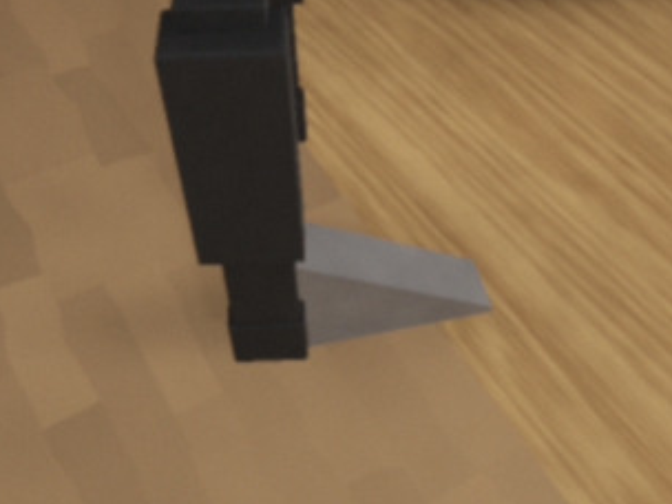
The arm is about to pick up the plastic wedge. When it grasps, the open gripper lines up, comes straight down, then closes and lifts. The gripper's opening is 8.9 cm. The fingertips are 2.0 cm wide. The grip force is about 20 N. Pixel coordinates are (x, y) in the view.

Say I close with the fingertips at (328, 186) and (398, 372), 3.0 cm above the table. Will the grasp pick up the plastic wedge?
Yes
